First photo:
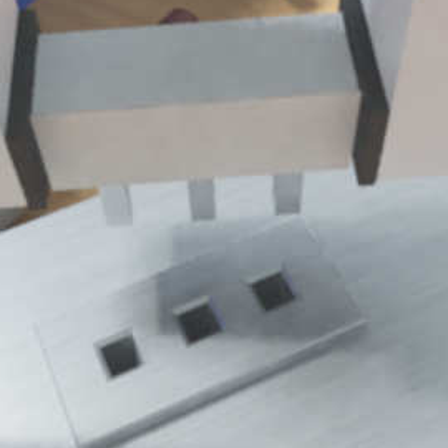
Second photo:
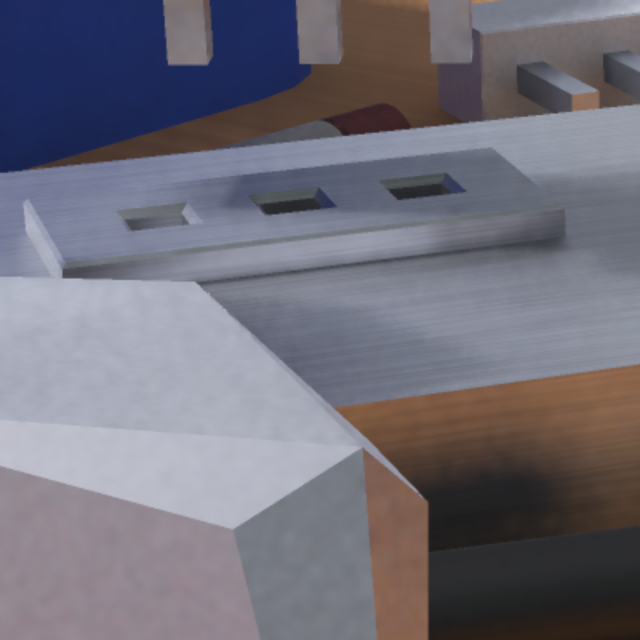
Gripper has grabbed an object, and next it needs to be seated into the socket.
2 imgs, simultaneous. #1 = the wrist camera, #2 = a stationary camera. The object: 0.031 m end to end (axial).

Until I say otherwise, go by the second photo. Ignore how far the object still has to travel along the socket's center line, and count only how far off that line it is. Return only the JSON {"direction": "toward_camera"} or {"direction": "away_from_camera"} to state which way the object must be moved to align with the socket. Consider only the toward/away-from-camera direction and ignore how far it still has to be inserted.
{"direction": "toward_camera"}

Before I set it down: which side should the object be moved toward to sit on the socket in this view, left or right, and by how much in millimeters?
Left, 3.3 millimeters
